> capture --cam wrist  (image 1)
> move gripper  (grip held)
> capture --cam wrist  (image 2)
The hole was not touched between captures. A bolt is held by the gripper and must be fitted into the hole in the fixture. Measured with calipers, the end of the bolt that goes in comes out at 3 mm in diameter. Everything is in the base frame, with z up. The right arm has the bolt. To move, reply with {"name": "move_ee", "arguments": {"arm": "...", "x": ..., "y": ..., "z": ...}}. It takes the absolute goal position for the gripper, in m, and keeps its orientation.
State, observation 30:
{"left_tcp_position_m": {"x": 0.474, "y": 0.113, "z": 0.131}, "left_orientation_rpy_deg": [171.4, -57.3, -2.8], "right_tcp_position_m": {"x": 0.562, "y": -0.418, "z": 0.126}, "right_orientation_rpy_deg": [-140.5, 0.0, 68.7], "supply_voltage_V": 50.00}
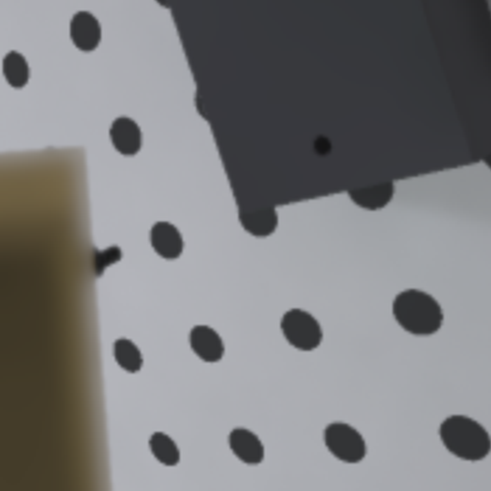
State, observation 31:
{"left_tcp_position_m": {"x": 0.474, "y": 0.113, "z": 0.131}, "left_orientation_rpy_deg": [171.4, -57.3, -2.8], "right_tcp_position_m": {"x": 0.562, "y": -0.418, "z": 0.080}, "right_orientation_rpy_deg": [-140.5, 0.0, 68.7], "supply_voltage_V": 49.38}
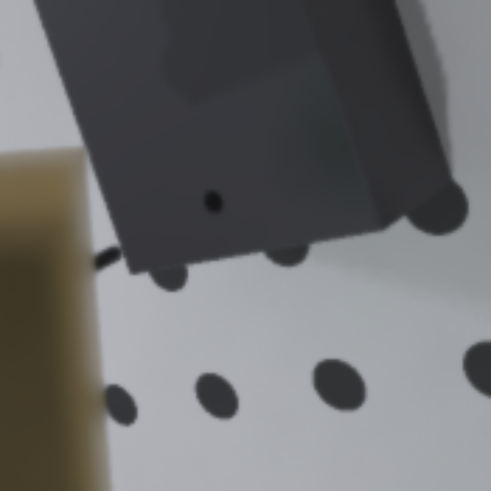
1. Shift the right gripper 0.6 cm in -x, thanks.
{"name": "move_ee", "arguments": {"arm": "right", "x": 0.556, "y": -0.418, "z": 0.080}}
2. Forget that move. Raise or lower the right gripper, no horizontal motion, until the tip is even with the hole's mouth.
{"name": "move_ee", "arguments": {"arm": "right", "x": 0.562, "y": -0.418, "z": 0.049}}
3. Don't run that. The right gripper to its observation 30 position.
{"name": "move_ee", "arguments": {"arm": "right", "x": 0.562, "y": -0.418, "z": 0.126}}
